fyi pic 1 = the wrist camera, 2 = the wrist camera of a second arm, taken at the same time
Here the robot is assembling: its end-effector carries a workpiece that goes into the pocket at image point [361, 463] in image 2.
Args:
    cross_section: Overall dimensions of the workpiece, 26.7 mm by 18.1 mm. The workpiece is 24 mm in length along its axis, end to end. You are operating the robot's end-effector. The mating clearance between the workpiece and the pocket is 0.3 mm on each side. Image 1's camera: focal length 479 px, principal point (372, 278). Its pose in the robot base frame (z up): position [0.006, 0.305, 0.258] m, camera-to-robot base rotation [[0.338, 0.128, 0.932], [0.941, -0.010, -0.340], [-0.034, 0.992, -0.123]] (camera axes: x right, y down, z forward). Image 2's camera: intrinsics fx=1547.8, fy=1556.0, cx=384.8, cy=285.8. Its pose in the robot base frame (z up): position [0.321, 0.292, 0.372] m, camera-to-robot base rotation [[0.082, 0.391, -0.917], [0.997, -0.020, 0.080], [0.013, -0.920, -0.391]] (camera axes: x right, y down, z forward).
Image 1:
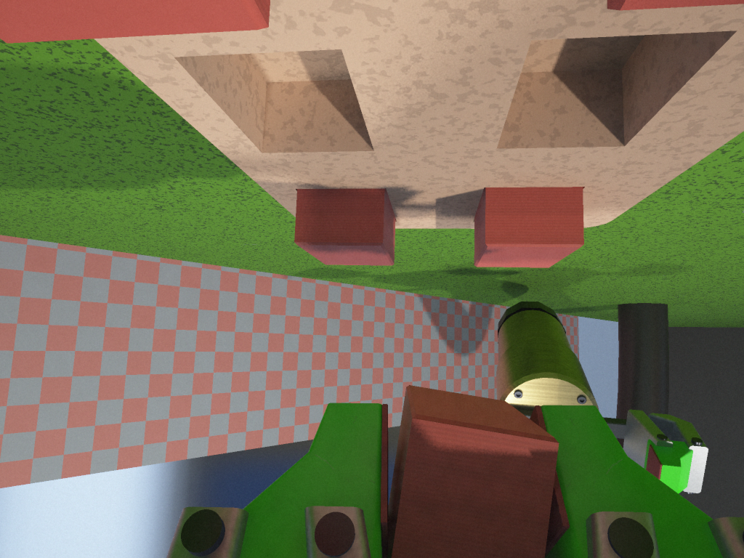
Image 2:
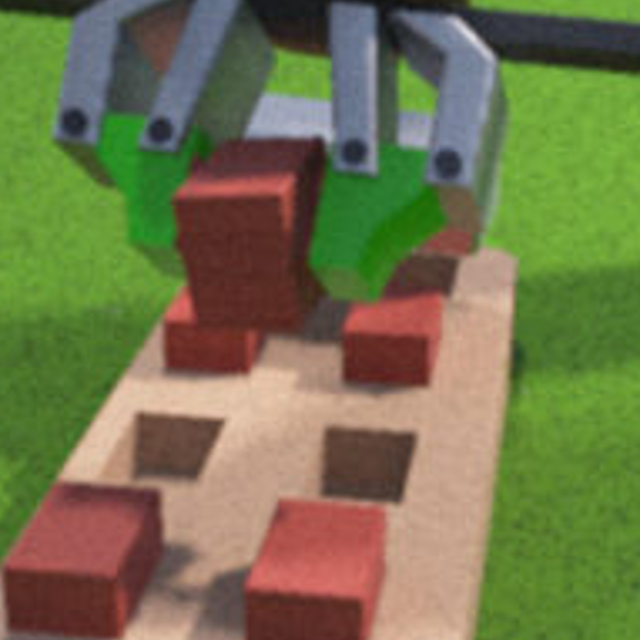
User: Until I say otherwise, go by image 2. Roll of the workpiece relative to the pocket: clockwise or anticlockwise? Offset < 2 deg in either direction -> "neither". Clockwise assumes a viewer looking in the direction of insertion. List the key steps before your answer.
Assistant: Across its leading end, its midline runs from (224, 298) to (320, 296)
Matched to the pocket, that would run from (223, 300) to (321, 294)
So it's rolled about 5° clockwise
Answer: Clockwise
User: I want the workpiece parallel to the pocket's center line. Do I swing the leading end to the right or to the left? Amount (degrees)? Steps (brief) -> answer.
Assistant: Leading end at (272, 297)
20 mm back along its center line: (254, 186)
If it were straight, that would be at (270, 185)
The difference has a component of 16.1 px to the left
At about 6.12 px/mm, that's 16.1 / 6.12 = 2.6 mm
Its tail end leans asin(2.6 / 20) = 7° that way, so its leading end points to the right
Answer: 7 deg left
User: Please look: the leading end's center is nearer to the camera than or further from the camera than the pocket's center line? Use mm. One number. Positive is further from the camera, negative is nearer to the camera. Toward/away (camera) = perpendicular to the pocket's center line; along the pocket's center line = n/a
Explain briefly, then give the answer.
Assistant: Image 2: leading end at (272, 297), pocket at (361, 463)
Image 1: leading end at (468, 406), pocket at (587, 104)
Let g be the gap along the axis, d the offset away from image 2's camera, and s the offset to the right in image 2
s ≈ -15.7 mm
In image 2 it looks 27.6 mm out along the axis: 0.87 g + 0.49 d + 0.02 s = 27.6
In image 1 it looks 40.7 mm out along the axis: 0.9 g - 0.43 d + 0.05 s = 40.7
Solving: g = 39.7 mm, d = -13.5 mm
Answer: -13.5
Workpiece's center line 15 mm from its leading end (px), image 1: (454, 507)
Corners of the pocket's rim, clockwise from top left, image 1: (531, 40), (737, 30), (624, 146), (496, 148)
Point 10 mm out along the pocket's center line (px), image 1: (589, 181)
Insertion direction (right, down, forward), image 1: [0.03, -0.99, 0.12]
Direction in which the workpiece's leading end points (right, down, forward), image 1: [0.16, -0.99, 0.07]
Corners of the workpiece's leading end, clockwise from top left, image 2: (246, 267), (339, 265), (300, 331), (199, 332)
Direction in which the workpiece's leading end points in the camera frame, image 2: [0.12, 0.91, 0.40]
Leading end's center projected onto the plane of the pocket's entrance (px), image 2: (275, 501)
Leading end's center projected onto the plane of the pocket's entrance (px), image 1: (470, 154)
